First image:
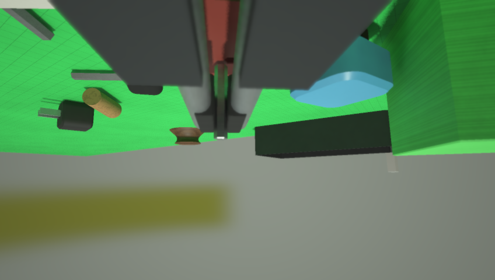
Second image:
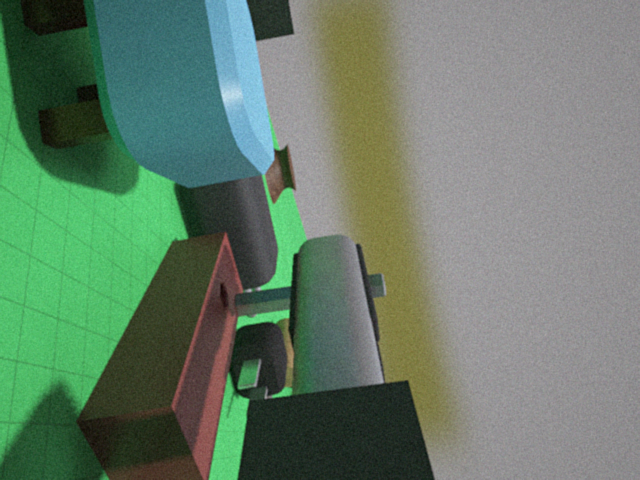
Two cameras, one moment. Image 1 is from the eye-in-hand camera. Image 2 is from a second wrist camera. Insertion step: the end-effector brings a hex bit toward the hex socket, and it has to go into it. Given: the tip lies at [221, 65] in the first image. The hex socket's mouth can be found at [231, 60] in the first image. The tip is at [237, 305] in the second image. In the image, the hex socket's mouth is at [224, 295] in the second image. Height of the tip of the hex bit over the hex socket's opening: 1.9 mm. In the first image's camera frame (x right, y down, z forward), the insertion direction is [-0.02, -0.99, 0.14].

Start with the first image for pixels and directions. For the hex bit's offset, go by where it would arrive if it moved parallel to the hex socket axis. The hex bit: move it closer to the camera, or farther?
Closer
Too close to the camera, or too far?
Too far.
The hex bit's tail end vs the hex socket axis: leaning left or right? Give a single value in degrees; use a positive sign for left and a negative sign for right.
1
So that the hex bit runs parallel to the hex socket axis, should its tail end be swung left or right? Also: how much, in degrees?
right, 1°
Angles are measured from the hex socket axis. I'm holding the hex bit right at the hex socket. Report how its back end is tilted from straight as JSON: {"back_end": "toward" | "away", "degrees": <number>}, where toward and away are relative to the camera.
{"back_end": "toward", "degrees": 2}
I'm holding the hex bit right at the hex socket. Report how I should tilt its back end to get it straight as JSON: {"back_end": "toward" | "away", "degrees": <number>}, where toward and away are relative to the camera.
{"back_end": "away", "degrees": 2}
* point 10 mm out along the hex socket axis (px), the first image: [231, 77]
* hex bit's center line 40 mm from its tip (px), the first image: [220, 135]
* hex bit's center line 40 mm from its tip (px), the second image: [376, 285]
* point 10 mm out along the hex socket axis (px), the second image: [260, 289]
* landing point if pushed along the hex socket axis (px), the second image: [230, 306]
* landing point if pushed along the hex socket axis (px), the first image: [221, 62]
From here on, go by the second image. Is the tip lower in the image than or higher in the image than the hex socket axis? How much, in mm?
lower, 3.2 mm
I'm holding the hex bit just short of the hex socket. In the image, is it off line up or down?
down
